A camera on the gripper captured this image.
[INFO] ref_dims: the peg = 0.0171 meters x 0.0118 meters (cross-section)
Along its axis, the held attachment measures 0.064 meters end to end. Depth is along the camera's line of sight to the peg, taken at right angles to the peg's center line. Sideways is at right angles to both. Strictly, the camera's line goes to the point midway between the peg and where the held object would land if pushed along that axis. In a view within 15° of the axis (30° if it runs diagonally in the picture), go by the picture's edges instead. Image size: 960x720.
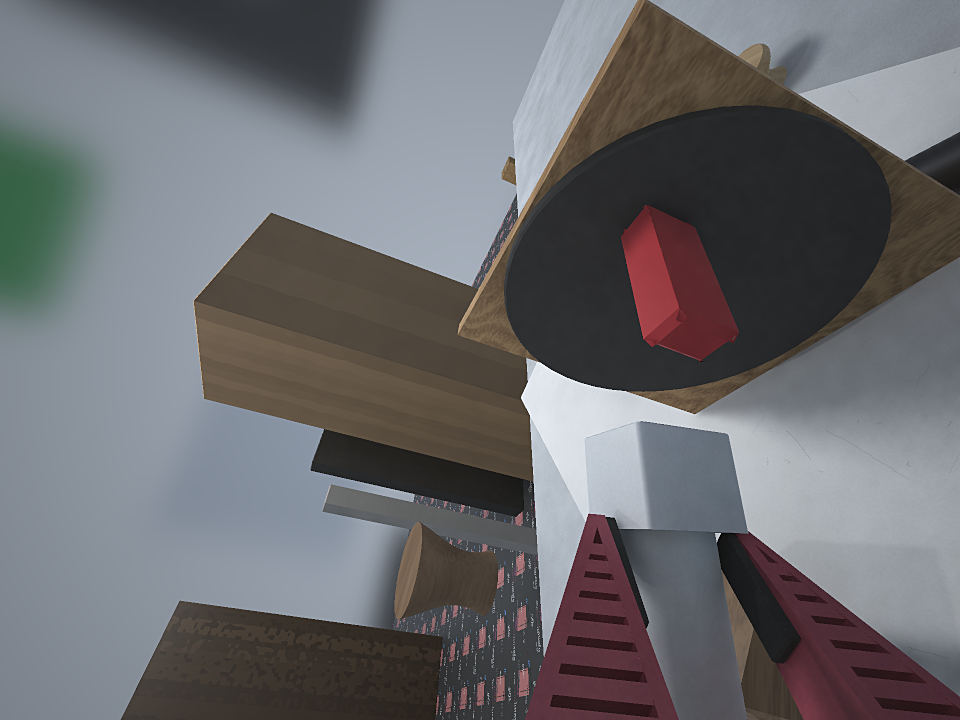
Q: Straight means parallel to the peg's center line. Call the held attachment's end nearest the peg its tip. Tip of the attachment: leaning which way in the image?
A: Right

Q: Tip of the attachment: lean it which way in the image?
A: Left

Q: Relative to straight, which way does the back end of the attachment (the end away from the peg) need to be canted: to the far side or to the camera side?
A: Camera side

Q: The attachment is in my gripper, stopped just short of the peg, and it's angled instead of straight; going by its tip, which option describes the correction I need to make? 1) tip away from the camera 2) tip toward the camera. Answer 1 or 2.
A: 1

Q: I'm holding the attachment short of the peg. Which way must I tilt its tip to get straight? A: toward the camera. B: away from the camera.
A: B

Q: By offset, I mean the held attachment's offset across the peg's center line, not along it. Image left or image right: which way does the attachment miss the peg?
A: Image left

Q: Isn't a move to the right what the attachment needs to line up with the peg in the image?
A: Yes

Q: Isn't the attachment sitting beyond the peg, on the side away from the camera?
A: Yes

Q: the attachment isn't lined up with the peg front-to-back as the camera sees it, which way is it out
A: back, away from the camera

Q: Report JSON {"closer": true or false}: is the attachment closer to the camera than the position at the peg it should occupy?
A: {"closer": false}
